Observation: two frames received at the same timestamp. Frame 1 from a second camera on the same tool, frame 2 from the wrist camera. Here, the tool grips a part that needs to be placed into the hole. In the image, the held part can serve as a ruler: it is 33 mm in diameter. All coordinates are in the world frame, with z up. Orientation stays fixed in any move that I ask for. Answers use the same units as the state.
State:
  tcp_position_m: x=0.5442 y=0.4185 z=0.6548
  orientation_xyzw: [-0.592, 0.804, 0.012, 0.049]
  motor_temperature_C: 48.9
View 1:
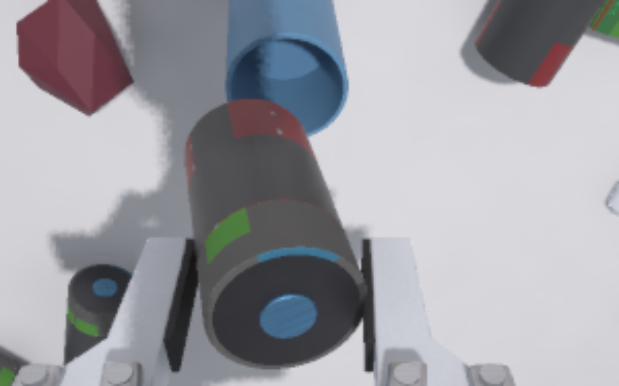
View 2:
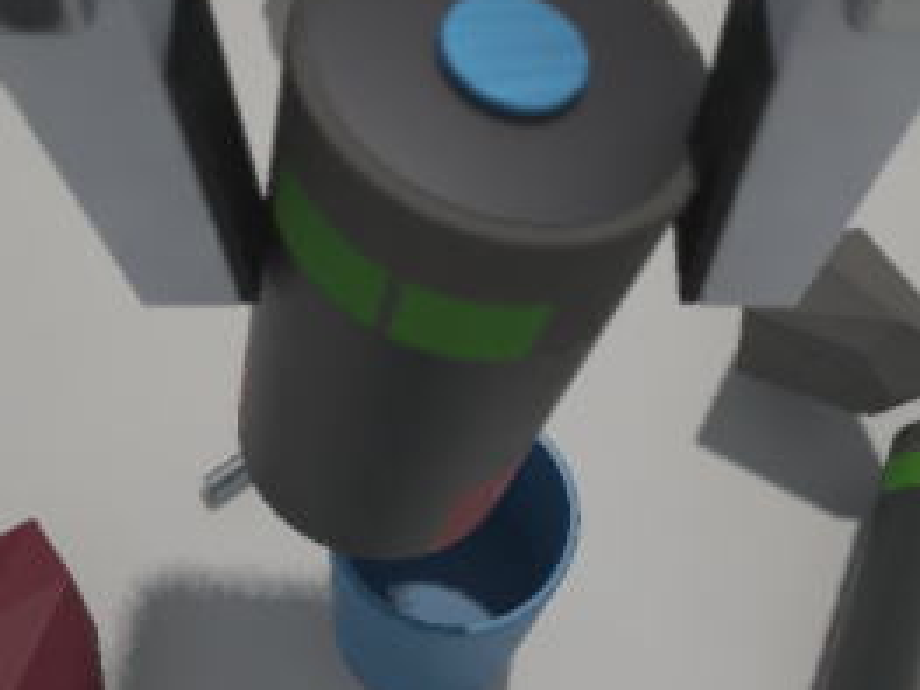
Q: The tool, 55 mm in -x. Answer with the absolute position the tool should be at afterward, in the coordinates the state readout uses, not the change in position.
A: x=0.4892 y=0.4185 z=0.6548
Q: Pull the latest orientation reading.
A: [-0.592, 0.804, 0.012, 0.049]
